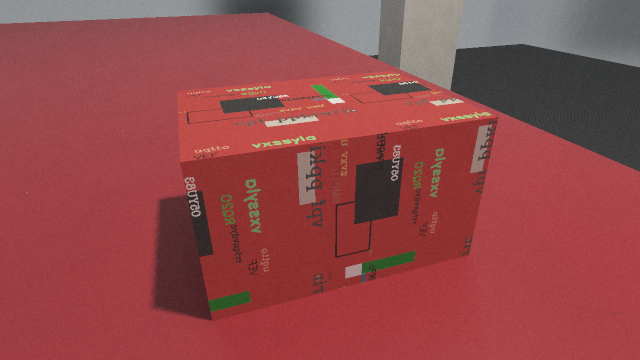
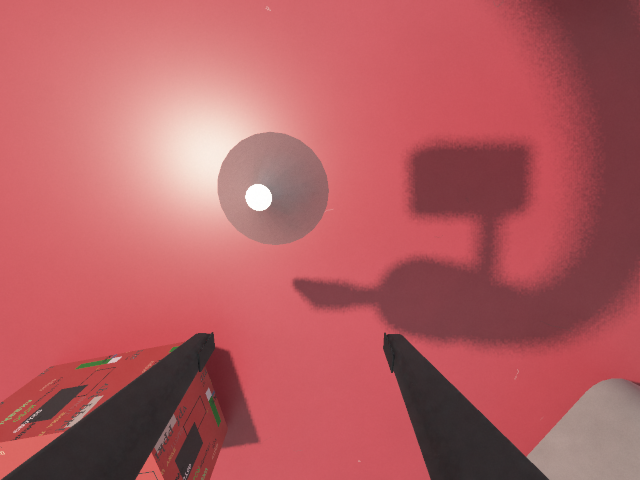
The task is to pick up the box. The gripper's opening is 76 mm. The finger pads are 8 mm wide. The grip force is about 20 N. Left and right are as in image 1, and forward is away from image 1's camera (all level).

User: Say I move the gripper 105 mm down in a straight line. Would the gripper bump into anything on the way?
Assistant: Yes.
